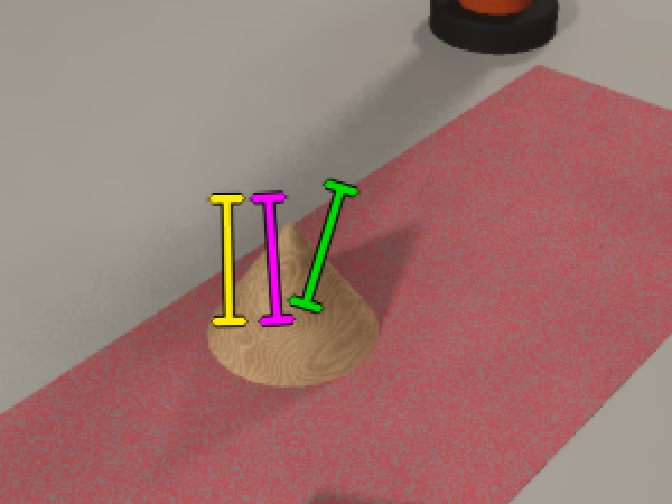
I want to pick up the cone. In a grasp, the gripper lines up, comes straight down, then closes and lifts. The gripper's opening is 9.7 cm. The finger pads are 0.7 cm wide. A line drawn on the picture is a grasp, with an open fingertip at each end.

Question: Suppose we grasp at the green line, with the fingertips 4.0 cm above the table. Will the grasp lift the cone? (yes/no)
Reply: no
